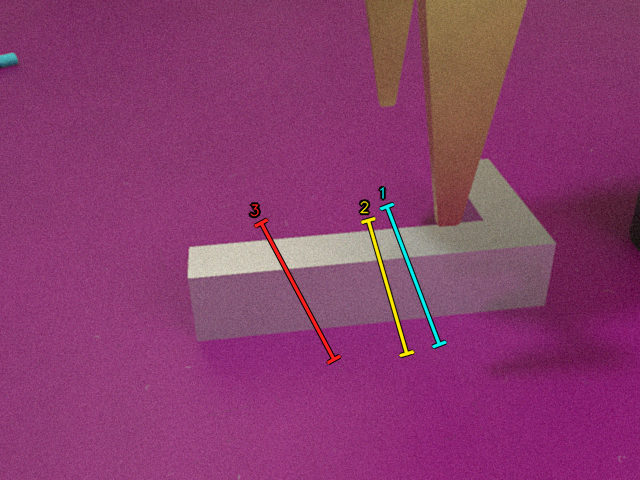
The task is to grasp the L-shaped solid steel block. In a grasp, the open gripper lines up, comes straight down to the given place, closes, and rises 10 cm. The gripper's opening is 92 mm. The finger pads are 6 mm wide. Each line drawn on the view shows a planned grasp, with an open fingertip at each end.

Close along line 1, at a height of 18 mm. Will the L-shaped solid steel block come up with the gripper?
Yes
